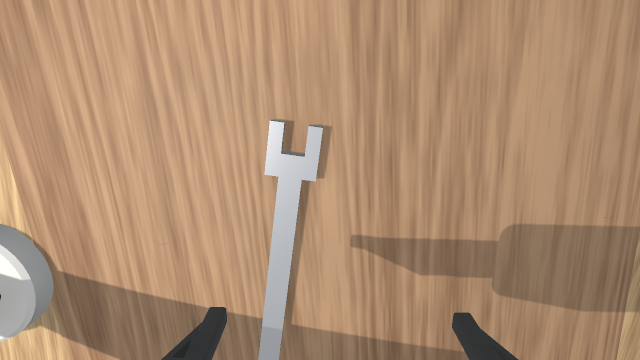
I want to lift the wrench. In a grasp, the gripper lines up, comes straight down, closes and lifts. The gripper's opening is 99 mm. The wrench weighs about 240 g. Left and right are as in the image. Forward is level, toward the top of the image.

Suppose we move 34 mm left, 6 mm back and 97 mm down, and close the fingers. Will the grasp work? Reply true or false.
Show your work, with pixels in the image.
Open fingertips: (216, 236) and (355, 239)
Their height above the table: 4 mm
Way in: clear.
The fingers overlap it by 5 mm from their tips.
Width at the pads: 15 mm
Once gripped, the pads press on it about 5° from head-on.
Weight: about 240 g
Center of mass: (282, 242), 4 mm horizontally from the middle of where it's gripped
The pads can hold that.
Answer: true
